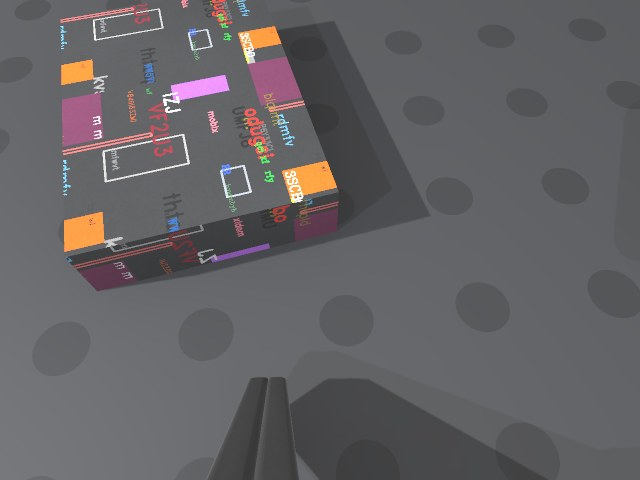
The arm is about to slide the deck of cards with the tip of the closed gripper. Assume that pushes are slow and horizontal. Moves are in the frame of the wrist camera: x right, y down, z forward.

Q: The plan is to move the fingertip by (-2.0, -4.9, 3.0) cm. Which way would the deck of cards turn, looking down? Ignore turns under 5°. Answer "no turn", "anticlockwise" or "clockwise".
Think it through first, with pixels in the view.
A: The push goes from (269, 396) to (206, 171).
In the view, it goes mostly up.
The center of mass is at (188, 117). Projected to the push's height, it's at (190, 122).
The push's line passes through the center of mass.
Pushing up, through the center of mass, slides it with almost no turn.
Answer: no turn

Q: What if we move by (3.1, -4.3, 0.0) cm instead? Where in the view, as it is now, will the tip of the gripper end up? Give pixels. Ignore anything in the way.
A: (424, 184)
